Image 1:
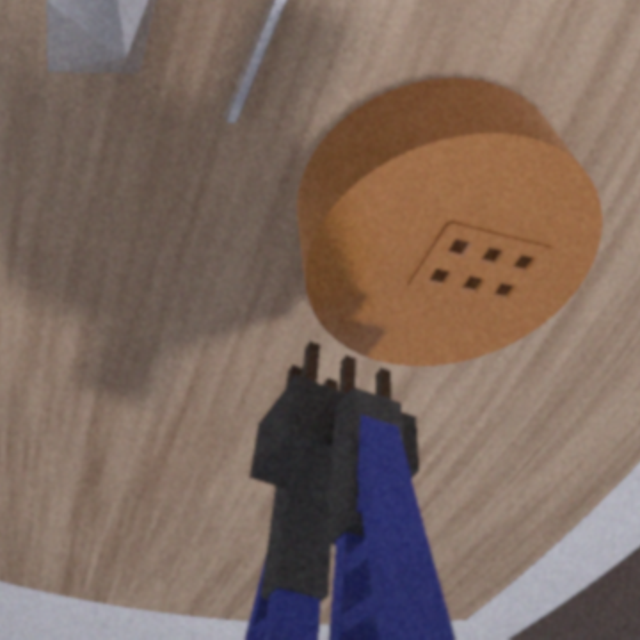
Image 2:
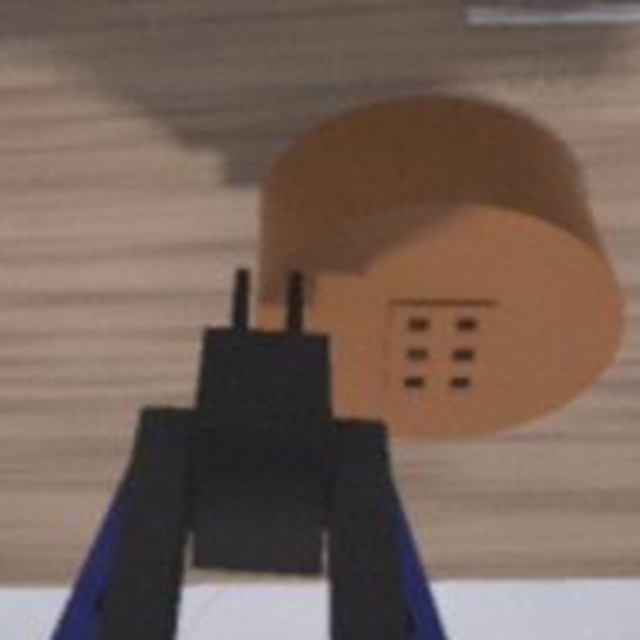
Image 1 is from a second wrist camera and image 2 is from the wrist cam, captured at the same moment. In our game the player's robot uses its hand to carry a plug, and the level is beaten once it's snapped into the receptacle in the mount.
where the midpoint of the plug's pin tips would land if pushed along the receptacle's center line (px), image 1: (335, 347)
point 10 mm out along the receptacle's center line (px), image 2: (449, 417)
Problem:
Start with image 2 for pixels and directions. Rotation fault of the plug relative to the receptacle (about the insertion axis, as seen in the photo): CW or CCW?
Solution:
CW
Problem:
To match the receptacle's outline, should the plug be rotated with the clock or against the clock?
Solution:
against
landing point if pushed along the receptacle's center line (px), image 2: (268, 276)
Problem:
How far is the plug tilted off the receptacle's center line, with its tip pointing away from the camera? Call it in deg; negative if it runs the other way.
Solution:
10
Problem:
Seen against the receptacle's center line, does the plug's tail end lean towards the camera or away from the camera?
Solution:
towards
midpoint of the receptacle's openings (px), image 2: (440, 356)
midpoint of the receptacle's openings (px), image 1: (482, 270)
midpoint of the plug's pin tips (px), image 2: (267, 317)
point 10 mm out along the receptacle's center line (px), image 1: (497, 303)
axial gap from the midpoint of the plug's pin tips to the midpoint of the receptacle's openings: 7 mm
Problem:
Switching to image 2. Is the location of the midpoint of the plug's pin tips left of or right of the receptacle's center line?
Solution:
left
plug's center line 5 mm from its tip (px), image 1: (338, 388)
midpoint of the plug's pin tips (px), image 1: (339, 371)
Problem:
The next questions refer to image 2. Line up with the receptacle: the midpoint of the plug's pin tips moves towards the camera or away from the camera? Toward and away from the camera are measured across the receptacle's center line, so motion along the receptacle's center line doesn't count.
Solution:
away
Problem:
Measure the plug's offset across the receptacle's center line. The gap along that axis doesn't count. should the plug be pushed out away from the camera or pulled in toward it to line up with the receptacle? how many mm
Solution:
pushed out away from the camera, 22 mm
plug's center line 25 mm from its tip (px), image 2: (260, 481)
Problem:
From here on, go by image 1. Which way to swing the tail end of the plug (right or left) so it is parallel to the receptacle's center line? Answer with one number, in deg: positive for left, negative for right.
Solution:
-8
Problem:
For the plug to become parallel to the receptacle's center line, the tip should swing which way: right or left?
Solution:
left
